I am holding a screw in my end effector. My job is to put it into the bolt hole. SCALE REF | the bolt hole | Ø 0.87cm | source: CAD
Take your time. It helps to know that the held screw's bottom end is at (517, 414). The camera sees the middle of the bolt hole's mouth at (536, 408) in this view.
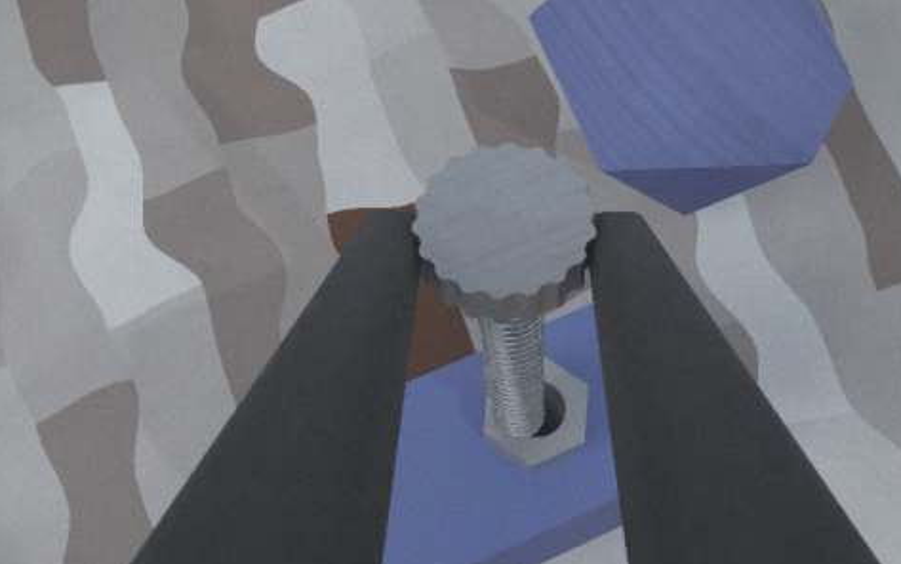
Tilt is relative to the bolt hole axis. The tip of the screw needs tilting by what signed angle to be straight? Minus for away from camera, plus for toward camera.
-8°

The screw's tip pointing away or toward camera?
toward

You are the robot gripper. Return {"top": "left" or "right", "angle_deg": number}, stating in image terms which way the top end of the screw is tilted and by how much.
{"top": "left", "angle_deg": 3}

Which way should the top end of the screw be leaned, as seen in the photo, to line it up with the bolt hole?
Right

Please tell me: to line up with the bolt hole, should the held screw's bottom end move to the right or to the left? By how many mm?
3 mm right

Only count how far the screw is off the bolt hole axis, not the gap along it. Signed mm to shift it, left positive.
-3 mm

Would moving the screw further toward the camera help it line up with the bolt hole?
No

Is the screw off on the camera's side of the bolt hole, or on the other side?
the camera's side

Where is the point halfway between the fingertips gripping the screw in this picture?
(504, 240)

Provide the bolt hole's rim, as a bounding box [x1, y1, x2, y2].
[507, 380, 565, 437]

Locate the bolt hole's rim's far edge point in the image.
(538, 380)

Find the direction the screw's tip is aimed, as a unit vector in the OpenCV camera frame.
[0.04, 0.53, 0.85]

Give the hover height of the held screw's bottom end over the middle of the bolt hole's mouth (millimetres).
6

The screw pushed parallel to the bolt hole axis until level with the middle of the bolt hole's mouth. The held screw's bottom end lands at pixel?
(516, 424)

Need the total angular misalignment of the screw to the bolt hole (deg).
8
